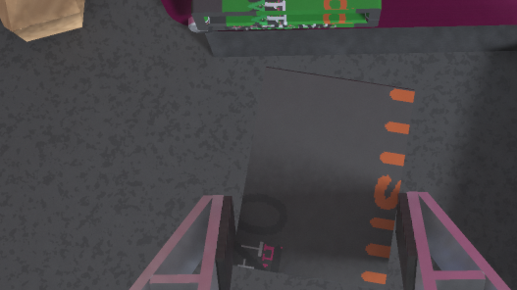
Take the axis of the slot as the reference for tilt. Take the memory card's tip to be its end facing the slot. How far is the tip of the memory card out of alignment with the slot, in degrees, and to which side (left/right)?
10.3 degrees, right

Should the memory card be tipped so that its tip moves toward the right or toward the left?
Its tip should move toward the left.

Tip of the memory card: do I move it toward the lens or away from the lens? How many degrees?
Away from the lens, 4.2°

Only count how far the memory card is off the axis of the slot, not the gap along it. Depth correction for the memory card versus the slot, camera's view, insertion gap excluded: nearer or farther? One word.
nearer

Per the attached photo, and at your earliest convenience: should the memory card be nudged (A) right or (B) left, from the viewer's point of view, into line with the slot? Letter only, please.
B

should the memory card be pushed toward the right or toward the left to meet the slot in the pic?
toward the left
